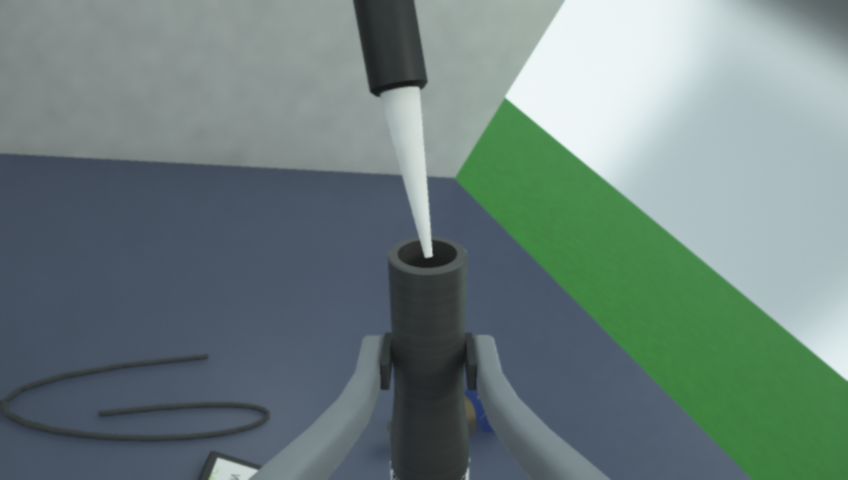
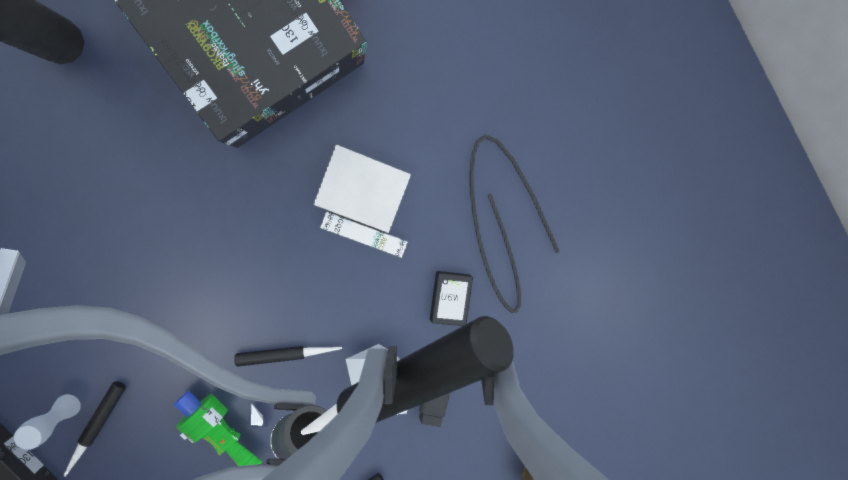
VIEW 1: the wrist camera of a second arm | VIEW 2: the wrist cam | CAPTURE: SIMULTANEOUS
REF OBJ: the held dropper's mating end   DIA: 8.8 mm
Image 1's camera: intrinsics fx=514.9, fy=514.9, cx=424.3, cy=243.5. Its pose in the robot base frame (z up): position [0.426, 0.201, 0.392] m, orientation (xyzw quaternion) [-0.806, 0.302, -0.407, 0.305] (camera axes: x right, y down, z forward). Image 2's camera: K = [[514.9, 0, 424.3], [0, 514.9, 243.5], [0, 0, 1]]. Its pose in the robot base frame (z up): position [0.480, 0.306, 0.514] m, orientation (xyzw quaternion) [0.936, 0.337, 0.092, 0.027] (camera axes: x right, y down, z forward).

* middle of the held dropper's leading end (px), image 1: (428, 256)
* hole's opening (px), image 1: (427, 253)
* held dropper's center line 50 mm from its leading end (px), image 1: (389, 31)
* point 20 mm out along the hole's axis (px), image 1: (426, 171)
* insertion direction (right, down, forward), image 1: [0.01, 0.89, 0.45]
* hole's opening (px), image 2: (310, 431)
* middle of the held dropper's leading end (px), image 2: (303, 432)
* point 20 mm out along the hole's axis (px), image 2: (316, 429)
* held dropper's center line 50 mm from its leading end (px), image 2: (374, 398)
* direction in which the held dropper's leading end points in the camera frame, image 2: [-0.58, 0.45, 0.68]
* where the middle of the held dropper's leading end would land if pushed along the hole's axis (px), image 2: (303, 432)
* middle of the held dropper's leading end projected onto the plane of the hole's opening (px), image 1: (428, 258)
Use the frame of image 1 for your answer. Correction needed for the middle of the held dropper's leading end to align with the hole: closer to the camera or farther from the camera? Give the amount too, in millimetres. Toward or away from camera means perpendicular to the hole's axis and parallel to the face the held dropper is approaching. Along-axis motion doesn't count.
farther, 2.5 mm
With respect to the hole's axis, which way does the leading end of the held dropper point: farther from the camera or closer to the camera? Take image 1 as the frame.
closer
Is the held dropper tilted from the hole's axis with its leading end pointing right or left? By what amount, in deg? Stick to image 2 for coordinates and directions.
left, 19 degrees
